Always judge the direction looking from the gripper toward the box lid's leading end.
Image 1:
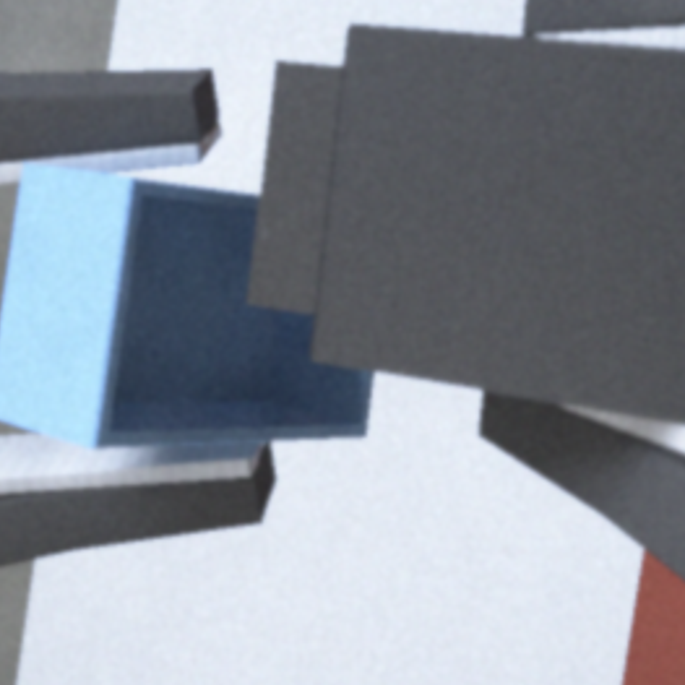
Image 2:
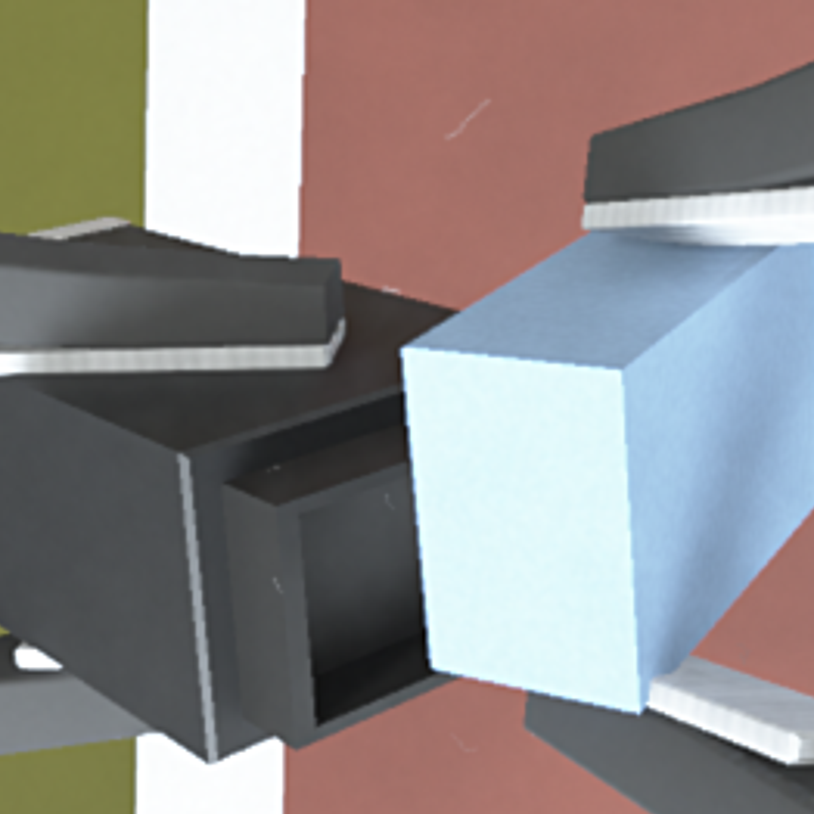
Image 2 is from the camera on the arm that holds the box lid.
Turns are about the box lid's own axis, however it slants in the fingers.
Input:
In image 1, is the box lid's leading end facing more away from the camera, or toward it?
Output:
Toward
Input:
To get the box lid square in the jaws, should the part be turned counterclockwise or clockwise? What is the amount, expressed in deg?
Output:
Clockwise, 22.5°
